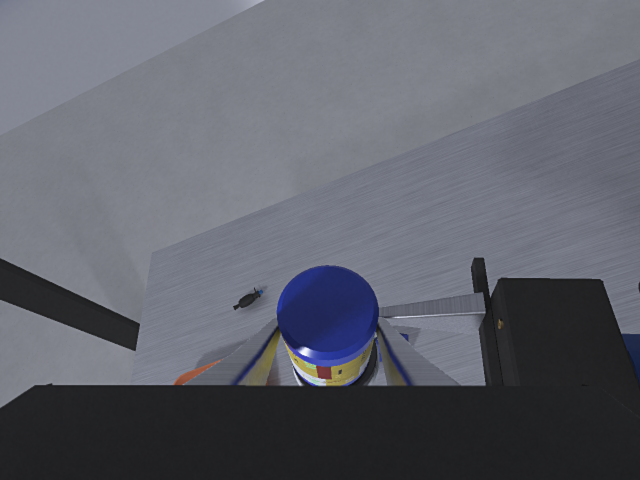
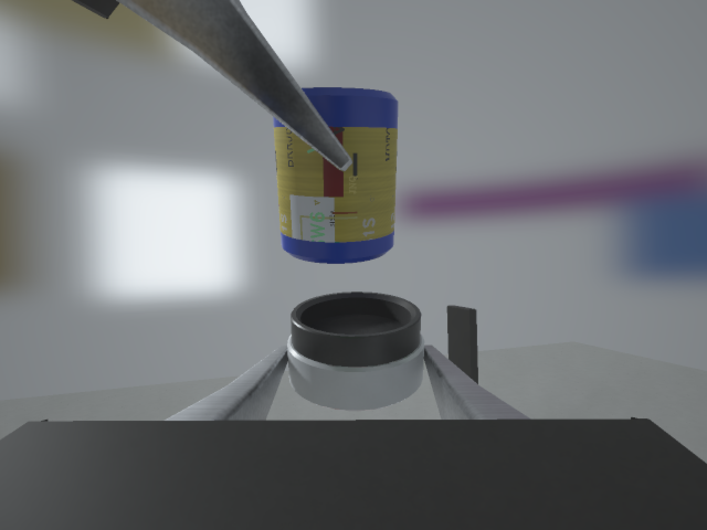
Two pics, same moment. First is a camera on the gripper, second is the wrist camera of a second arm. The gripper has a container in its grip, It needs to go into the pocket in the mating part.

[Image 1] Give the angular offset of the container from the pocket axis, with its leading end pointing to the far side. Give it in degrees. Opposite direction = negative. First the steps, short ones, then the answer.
If it were straight, the container would be seen about 19° from end-on
It's seen about 18° from end-on
Its back end leans 19 - 18 = 1° to the near side, so its leading end points to the far side
So: +1

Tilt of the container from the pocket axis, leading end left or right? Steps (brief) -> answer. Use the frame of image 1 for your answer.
Leading end at (330, 348)
30 mm back along its center line: (328, 324)
If it were straight, that would be at (322, 324)
The difference has a component of 5.9 px right
At about 2.58 px/mm, that's 5.9 / 2.58 = 2.3 mm
Its back end leans asin(2.3 / 30) = 4° that way, so its leading end points left
So: left

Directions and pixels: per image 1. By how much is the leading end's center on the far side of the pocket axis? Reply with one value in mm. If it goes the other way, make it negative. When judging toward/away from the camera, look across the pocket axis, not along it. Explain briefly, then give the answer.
Image 1: leading end at (330, 348), pocket at (333, 351)
Image 2: leading end at (338, 248), pocket at (356, 310)
Let g be the gap along the axis, d the offset away from image 1's camera, and s the offset to the right in image 1
s ≈ -1.2 mm
In image 1 it looks 1.5 mm out along the axis: 0.32 g + 0.95 d + 0.01 s = 1.5
In image 2 it looks 20.2 mm out along the axis: 0.94 g + 0.13 d - 0.32 s = 20.2
Solving: g = 21.9 mm, d = -5.8 mm
So: -5.8
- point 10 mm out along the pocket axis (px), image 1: (331, 345)
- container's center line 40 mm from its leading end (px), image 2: (336, 117)
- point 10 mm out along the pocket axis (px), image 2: (355, 282)
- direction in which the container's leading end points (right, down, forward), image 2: [-0.01, 0.94, 0.33]
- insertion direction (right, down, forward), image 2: [0.00, 0.97, 0.25]
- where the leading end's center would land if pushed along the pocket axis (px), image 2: (339, 311)
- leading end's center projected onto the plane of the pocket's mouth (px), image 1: (334, 362)

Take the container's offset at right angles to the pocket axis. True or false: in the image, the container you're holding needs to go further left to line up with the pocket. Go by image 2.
False

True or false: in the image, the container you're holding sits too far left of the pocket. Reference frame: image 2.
True
